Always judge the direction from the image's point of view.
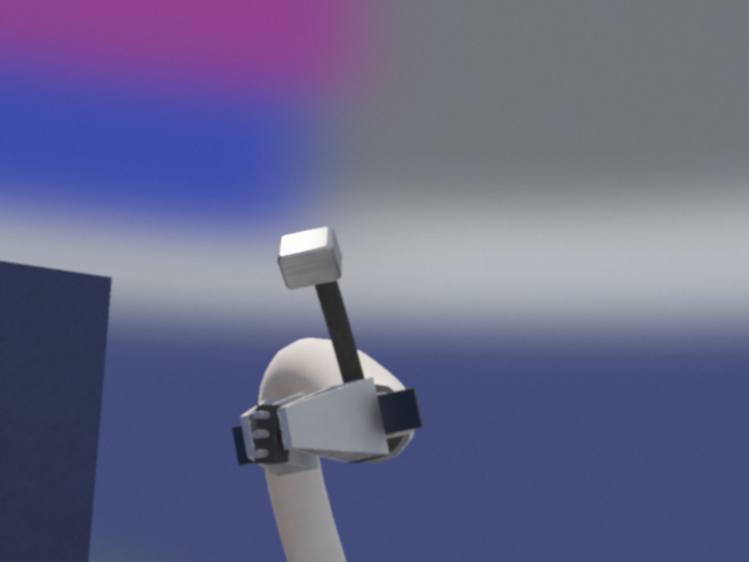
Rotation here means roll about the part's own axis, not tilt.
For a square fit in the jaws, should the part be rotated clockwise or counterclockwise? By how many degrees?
Counterclockwise, 13 degrees
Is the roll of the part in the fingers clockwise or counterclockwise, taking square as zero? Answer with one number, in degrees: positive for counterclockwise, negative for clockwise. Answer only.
-13
